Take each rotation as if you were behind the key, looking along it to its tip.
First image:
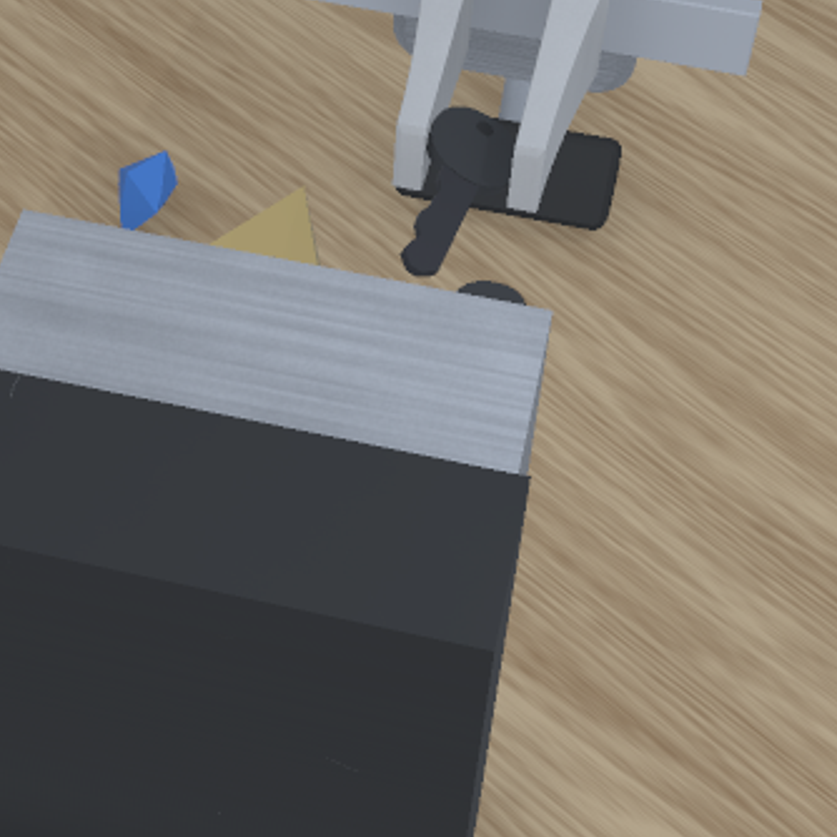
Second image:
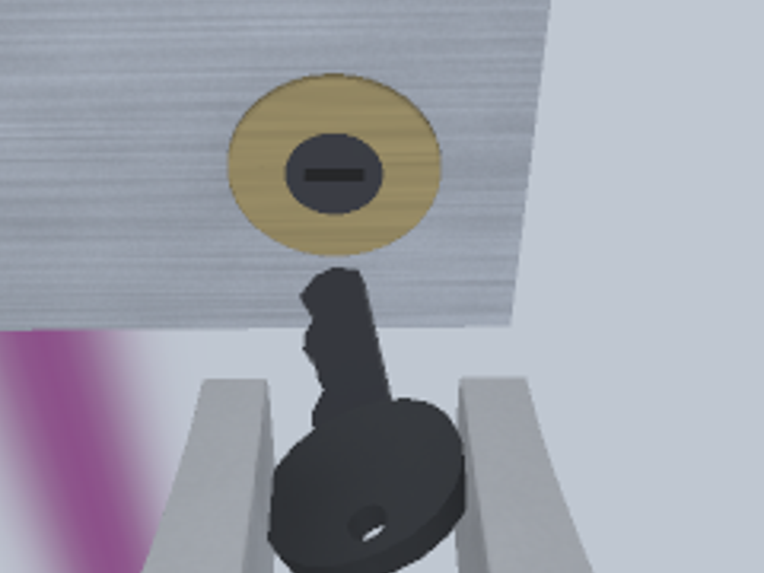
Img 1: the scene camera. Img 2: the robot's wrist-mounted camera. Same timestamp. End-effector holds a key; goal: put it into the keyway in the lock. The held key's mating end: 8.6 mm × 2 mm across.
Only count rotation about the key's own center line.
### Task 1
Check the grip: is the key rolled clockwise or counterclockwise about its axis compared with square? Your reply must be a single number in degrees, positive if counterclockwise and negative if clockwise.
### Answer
23.2
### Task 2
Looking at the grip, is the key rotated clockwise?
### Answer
no
